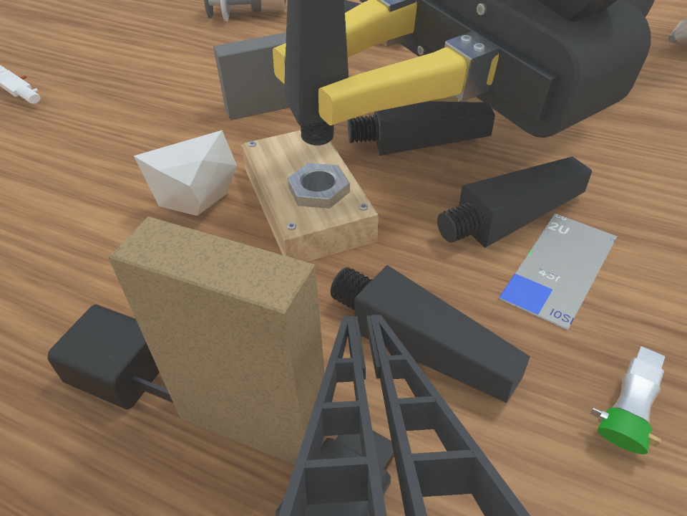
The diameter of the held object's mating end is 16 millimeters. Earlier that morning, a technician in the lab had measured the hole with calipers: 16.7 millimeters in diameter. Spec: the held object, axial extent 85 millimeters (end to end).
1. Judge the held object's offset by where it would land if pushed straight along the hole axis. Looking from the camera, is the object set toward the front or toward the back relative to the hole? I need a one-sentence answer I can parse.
It is set toward the back.

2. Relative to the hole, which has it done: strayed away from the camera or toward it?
away

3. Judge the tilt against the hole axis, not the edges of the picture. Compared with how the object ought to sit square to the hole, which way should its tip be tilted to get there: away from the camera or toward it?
Toward it

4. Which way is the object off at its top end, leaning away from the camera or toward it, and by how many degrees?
Toward the camera, 5°

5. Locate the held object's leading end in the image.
(317, 135)

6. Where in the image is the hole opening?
(318, 179)

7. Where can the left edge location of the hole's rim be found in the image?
(301, 181)

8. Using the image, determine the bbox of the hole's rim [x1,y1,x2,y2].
[301, 169, 335, 190]

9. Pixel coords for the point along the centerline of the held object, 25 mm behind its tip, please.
(316, 89)

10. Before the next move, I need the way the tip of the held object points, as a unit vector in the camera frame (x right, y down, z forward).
[-0.03, 0.65, 0.76]

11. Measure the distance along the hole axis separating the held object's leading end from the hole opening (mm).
24.3 mm

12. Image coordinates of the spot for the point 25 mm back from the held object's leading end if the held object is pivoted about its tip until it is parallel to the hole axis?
(314, 87)

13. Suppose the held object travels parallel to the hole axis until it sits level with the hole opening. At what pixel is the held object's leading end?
(320, 177)
